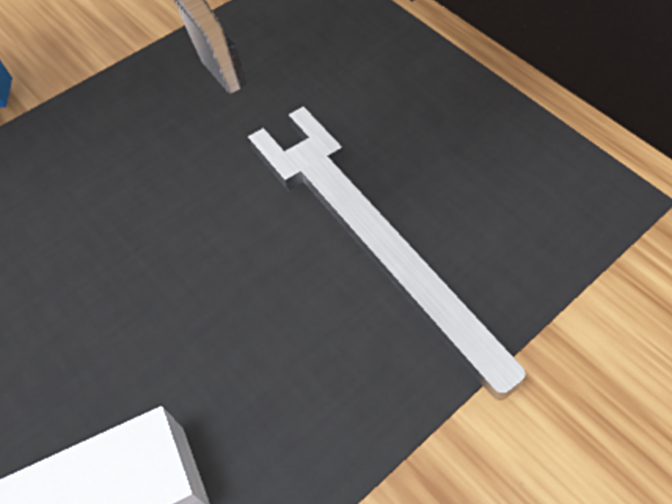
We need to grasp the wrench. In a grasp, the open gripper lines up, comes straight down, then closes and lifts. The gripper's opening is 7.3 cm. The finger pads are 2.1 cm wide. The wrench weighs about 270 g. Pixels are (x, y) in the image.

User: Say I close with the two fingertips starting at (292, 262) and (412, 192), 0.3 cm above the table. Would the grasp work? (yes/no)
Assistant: yes
